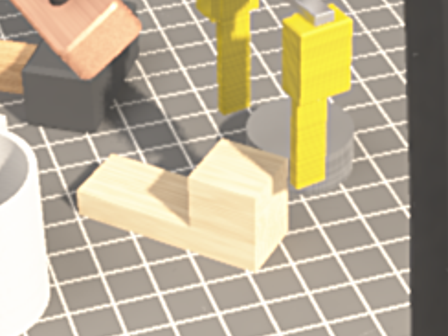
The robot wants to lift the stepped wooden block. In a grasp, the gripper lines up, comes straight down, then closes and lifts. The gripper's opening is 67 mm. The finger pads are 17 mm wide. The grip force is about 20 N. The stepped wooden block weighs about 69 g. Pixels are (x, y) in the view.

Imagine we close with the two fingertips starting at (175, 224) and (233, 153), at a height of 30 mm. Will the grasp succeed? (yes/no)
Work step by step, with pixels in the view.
Way in: clear.
The fingers overlap it by 20 mm from their tips.
Width at the pads: 37 mm
Once gripped, the pads press on it head-on.
Weight: about 69 g
Center of mass: (205, 203), 3 mm horizontally from the middle of where it's gripped
The pads can hold that.
Answer: yes
